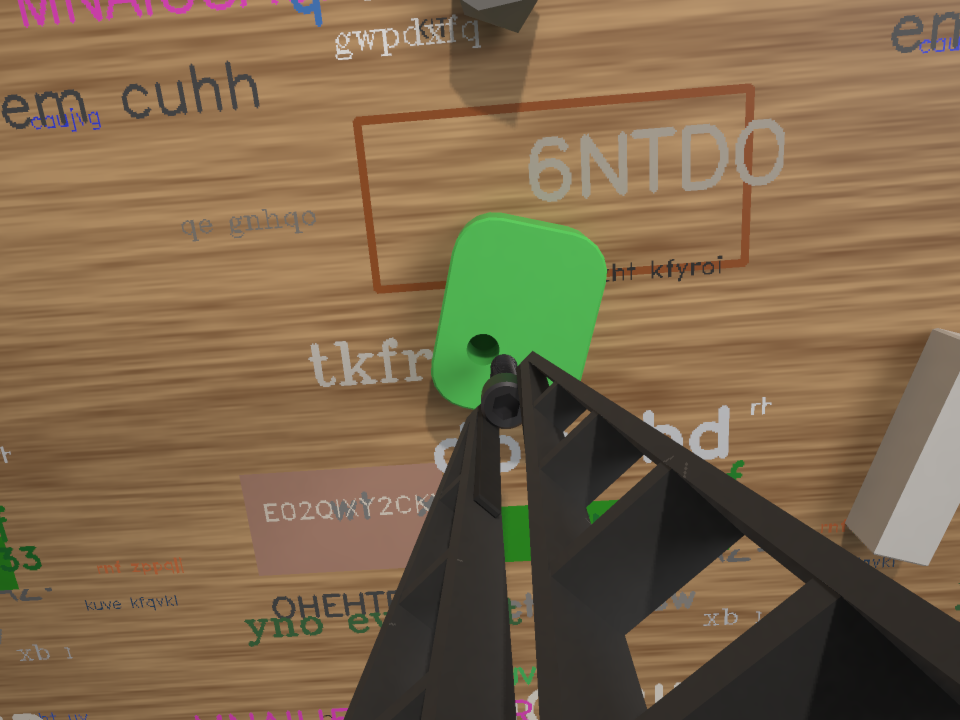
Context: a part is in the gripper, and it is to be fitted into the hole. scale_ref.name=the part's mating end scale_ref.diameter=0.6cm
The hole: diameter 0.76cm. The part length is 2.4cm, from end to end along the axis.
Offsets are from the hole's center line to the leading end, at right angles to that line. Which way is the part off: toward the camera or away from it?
Away from the camera, 1.1 mm.

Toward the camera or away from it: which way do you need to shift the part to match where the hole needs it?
Toward

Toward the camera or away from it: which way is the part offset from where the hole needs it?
Away

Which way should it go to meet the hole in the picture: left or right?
Left
